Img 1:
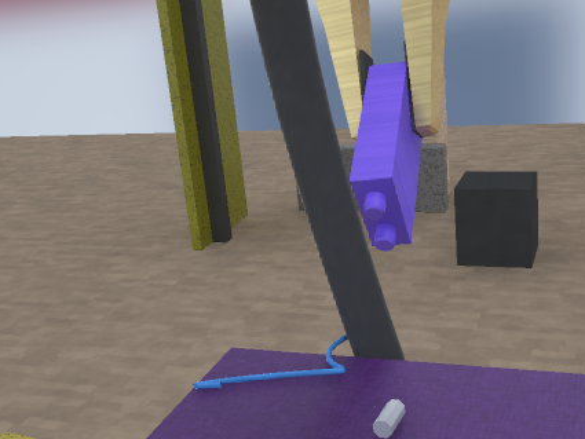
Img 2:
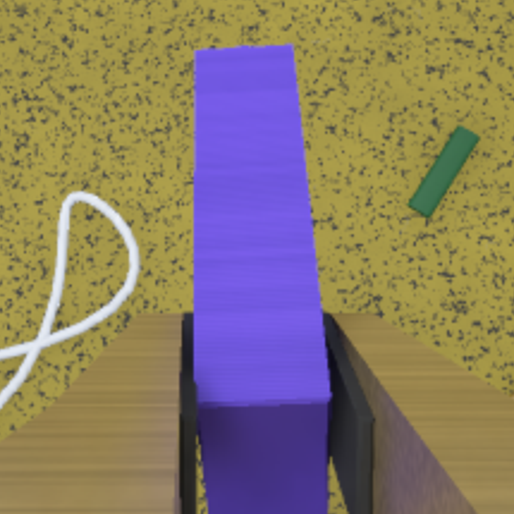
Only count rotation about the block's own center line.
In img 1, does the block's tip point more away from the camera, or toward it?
Toward

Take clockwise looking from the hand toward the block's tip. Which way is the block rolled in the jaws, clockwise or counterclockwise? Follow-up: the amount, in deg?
Counterclockwise, 4°

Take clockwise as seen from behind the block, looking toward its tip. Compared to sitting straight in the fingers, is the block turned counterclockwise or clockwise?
Counterclockwise
